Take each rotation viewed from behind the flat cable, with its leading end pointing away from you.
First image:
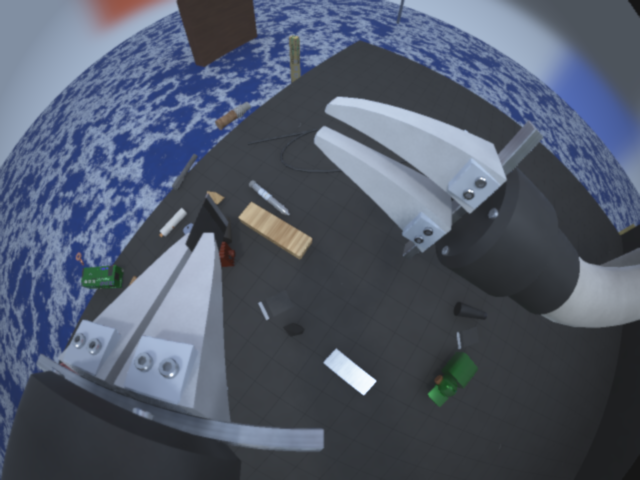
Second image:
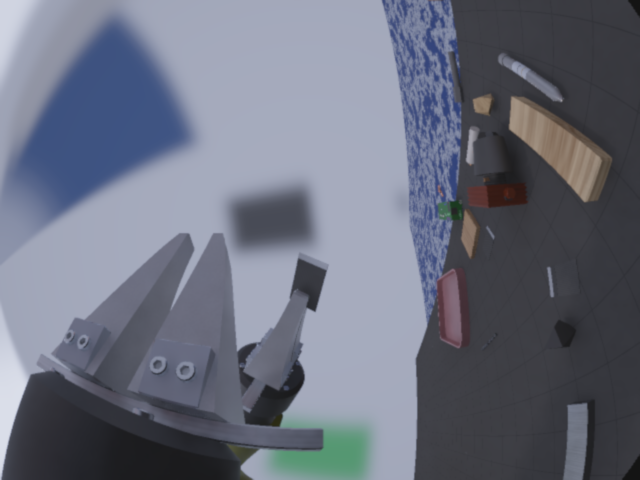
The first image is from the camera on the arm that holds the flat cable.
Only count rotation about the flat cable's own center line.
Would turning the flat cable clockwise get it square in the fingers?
yes
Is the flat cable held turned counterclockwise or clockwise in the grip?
counterclockwise
